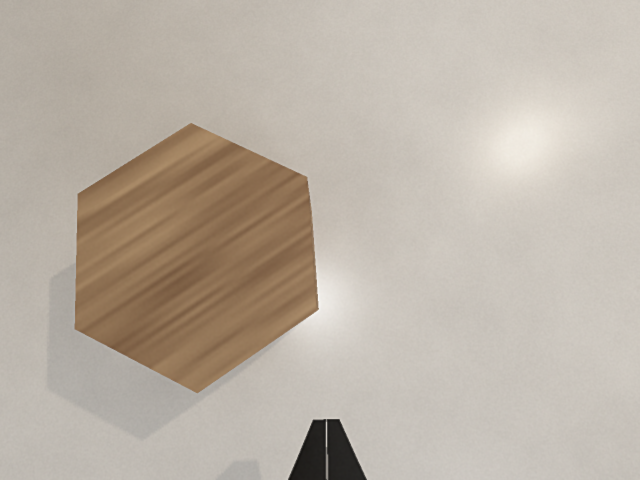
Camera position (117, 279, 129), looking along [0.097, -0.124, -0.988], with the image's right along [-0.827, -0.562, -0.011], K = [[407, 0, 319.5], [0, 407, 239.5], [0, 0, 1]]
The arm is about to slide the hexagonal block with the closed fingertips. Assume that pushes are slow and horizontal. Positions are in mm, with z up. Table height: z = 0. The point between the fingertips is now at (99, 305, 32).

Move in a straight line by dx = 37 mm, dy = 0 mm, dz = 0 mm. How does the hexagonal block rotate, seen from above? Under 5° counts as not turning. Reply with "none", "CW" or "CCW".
CW
